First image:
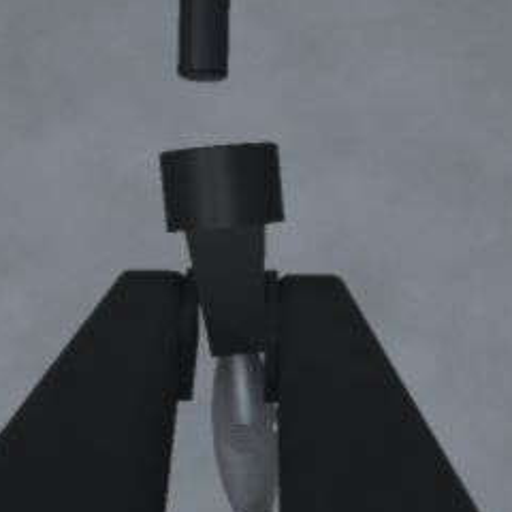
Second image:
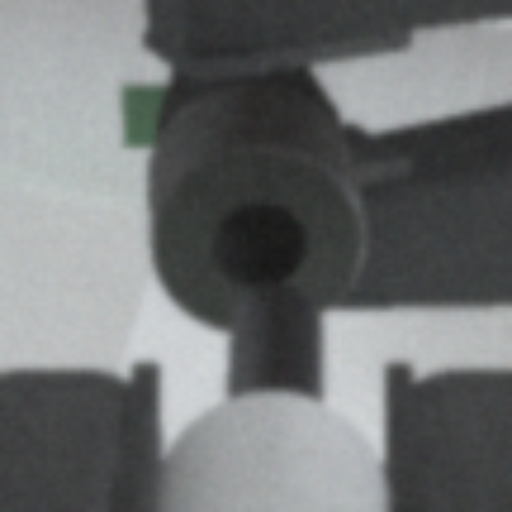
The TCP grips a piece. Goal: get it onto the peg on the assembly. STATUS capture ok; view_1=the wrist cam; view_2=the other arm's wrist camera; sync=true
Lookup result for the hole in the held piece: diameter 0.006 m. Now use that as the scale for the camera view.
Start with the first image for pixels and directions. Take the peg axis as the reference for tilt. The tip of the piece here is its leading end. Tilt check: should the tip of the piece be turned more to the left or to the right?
right

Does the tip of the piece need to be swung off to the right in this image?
Yes.

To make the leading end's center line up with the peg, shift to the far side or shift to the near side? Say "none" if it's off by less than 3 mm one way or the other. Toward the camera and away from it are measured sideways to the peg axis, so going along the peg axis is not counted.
none

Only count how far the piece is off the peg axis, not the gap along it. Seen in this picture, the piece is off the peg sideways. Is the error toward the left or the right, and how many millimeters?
Toward the right, 2 mm

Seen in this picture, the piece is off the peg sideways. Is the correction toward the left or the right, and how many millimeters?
Toward the left, 2 mm

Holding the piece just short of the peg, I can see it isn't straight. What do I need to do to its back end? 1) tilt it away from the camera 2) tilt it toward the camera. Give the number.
2

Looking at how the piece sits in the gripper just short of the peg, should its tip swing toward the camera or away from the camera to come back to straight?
Its tip should swing 5° away from the camera.
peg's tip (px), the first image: (202, 77)
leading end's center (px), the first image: (218, 148)
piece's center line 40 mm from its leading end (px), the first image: (251, 491)
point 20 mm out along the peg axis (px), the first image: (198, 256)
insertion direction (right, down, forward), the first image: [0.03, -1.00, -0.02]
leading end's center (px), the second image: (259, 246)
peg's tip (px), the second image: (277, 325)
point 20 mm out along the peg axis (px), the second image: (280, 200)
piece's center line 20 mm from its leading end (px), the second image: (239, 101)
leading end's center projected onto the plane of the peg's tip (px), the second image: (256, 296)
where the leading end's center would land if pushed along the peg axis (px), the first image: (219, 80)

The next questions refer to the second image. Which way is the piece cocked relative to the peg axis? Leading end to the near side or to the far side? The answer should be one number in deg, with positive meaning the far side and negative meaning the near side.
+7

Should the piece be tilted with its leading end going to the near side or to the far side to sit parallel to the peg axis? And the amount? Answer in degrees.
near side, 7°
